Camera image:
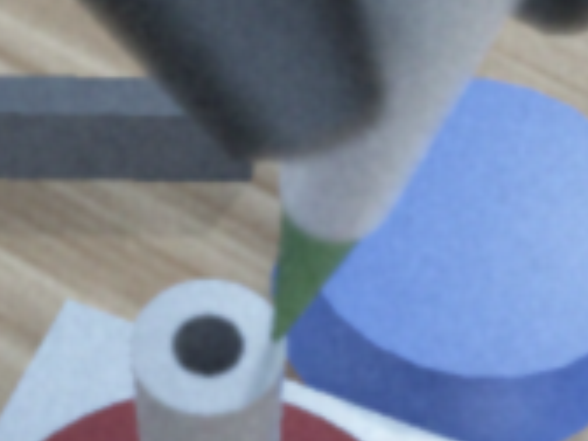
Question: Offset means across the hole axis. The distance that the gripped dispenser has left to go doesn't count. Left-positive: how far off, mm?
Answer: -6 mm

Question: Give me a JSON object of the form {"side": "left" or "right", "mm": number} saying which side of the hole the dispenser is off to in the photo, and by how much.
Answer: {"side": "right", "mm": 6}

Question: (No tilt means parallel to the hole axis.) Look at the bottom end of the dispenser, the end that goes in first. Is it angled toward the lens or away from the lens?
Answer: away

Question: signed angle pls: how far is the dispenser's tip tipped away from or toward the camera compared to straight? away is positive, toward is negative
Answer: +23°

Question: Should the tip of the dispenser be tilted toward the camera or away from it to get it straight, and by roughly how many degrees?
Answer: Toward the camera, 23°

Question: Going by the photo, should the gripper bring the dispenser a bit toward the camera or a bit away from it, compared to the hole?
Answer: A bit toward the camera, 1 mm.

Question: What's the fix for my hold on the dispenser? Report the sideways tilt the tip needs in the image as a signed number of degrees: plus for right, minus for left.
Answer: 2°
